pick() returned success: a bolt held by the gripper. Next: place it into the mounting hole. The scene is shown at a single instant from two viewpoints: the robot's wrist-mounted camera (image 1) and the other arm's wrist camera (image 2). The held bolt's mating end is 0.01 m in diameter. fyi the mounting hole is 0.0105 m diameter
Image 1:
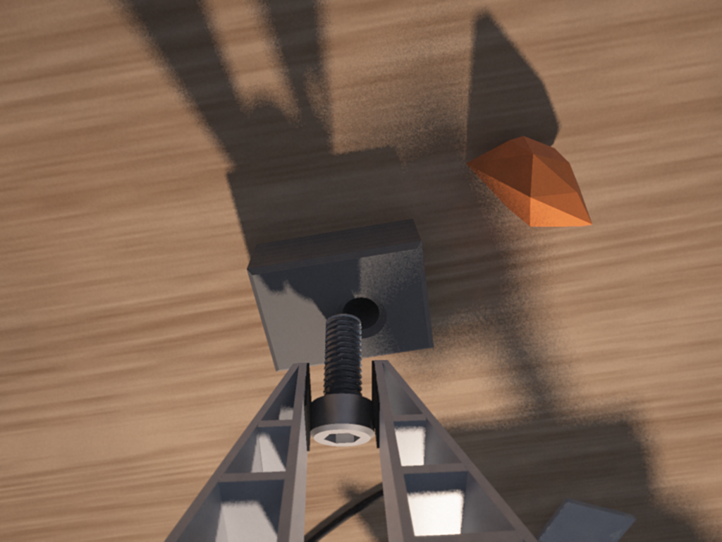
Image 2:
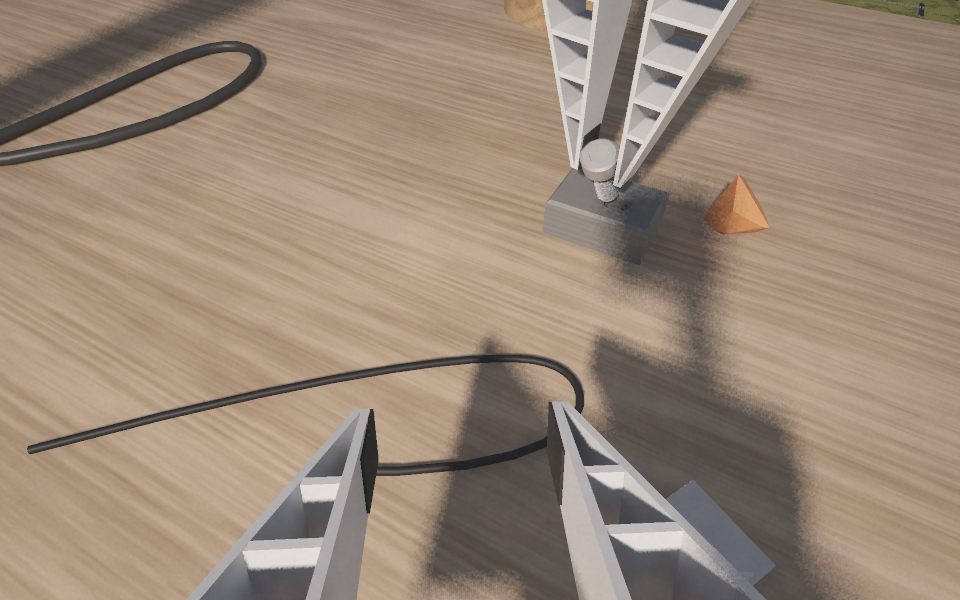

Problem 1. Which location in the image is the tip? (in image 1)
[343, 321]
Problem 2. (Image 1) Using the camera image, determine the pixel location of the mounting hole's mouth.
[361, 317]
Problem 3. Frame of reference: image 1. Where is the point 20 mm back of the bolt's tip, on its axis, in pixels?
[342, 392]
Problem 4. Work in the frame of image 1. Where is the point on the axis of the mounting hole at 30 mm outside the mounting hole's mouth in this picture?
[365, 385]
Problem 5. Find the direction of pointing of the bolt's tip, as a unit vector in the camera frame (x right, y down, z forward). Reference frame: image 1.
[0.00, -0.82, 0.57]
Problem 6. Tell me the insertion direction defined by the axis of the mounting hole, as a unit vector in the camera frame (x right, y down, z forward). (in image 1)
[-0.03, -0.43, 0.90]
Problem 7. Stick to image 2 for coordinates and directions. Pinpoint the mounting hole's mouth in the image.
[616, 201]
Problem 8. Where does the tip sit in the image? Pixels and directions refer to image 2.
[607, 192]
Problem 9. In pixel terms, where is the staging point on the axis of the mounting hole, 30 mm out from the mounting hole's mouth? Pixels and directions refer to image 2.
[629, 141]
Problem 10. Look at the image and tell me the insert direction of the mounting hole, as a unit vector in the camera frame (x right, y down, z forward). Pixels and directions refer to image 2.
[-0.01, 0.70, 0.72]
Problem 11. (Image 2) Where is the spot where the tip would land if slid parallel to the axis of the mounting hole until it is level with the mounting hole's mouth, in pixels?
[606, 196]
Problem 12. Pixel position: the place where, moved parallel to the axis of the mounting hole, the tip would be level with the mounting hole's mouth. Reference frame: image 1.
[343, 317]
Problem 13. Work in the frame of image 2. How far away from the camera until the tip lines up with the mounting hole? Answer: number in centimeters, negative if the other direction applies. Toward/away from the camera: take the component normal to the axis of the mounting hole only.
-0.18
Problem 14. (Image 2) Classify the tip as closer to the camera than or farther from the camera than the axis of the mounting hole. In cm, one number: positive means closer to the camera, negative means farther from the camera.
-0.18
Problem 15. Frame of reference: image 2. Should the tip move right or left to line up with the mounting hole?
right
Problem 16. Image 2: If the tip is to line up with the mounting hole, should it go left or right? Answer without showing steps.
right
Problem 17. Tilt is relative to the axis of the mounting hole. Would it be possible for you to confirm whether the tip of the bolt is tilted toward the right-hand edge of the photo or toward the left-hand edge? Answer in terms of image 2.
It is tilted toward the right-hand edge.
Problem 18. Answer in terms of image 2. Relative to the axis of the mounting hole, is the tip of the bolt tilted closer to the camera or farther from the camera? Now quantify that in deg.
28° farther
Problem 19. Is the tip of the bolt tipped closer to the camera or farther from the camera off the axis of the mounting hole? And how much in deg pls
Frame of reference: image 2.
28° farther
